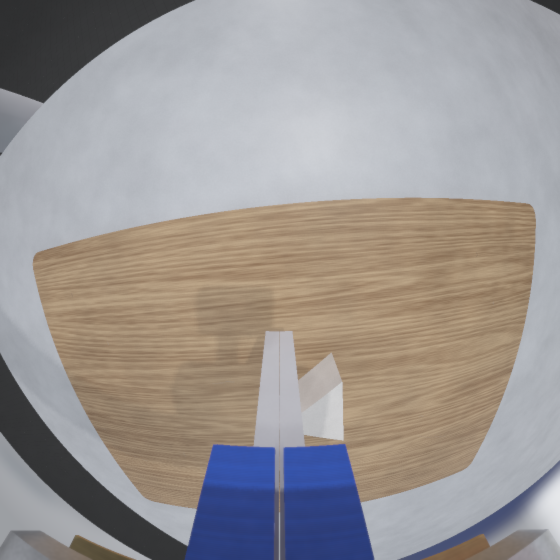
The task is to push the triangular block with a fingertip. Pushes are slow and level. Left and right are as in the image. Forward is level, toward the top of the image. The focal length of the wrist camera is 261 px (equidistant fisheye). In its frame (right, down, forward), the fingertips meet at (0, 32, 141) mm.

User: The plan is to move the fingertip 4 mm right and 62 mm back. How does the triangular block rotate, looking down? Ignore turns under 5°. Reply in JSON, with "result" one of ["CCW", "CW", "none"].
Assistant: {"result": "CCW"}

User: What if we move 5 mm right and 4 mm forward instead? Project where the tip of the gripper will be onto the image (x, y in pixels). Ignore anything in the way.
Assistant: (288, 330)

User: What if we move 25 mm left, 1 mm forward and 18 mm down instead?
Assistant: (239, 322)
